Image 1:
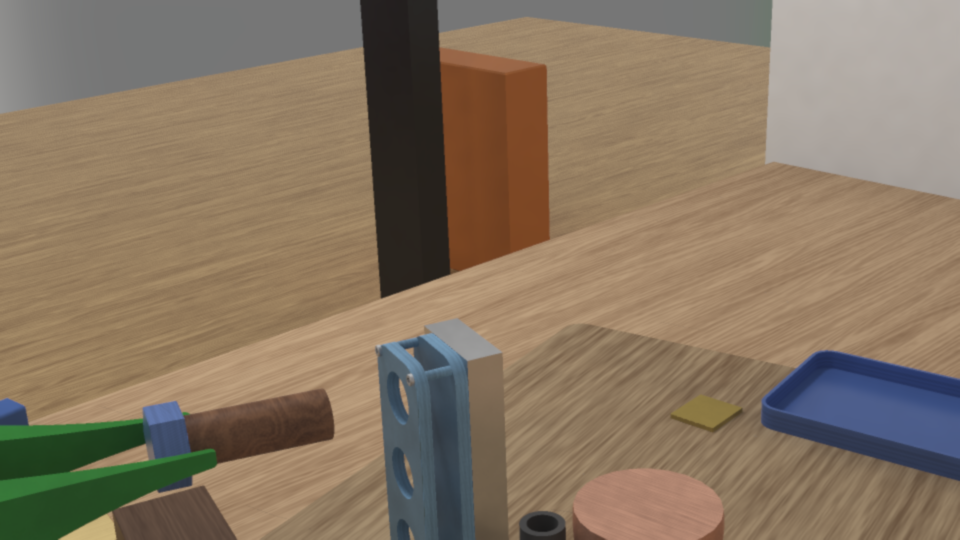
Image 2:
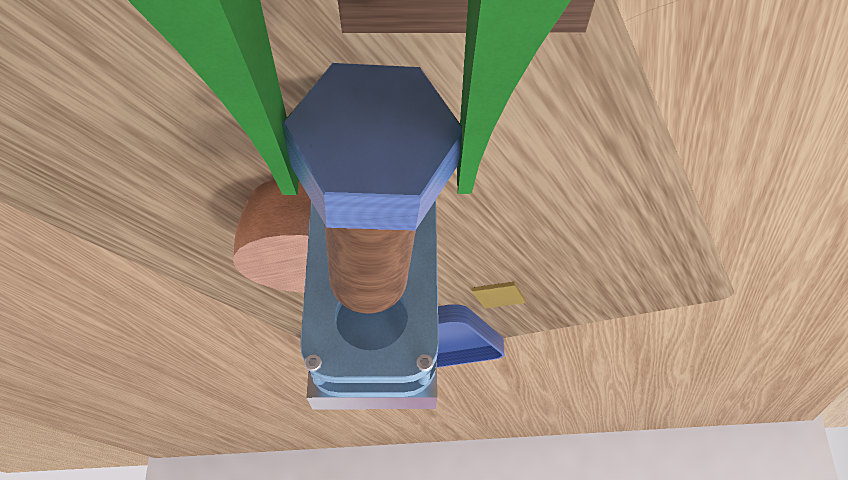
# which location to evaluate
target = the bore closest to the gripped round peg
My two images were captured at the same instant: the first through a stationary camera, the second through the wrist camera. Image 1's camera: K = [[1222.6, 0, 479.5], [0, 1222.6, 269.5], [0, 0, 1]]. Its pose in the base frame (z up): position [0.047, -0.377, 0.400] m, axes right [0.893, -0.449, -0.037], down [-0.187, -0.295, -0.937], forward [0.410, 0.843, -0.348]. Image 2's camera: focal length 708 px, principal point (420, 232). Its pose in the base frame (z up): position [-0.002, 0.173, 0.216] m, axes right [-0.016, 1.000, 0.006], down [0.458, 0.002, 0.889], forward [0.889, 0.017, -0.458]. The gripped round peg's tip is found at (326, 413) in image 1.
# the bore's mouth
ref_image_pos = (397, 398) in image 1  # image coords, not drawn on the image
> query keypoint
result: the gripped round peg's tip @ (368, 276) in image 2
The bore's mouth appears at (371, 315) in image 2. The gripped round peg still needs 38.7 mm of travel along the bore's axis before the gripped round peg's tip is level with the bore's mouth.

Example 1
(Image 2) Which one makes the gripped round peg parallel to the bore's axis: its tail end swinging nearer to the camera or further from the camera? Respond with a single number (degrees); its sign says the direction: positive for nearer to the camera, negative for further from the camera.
-1

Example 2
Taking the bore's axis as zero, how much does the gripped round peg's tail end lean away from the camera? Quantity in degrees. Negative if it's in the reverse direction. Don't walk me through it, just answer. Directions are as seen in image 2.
-1

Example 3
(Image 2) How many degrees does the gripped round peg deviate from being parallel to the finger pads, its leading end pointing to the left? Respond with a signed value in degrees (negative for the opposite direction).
+5

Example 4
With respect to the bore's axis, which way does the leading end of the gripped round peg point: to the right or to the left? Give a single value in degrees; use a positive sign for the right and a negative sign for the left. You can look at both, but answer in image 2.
-4

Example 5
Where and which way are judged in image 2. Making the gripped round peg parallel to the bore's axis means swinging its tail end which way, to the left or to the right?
Left
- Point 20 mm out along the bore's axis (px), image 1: (361, 407)
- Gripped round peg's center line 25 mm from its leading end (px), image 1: (278, 423)
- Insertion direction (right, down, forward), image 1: [0.89, -0.19, 0.41]
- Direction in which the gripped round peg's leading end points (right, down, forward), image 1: [0.92, -0.16, 0.36]
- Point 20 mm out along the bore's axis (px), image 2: (369, 295)
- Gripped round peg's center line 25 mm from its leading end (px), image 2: (369, 245)
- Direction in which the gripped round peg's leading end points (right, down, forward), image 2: [-0.08, 0.45, 0.89]
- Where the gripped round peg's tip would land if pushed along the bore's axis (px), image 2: (373, 316)
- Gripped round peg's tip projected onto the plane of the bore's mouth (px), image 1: (397, 396)

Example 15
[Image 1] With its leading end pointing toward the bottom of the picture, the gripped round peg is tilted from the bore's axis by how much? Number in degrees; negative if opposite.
+2
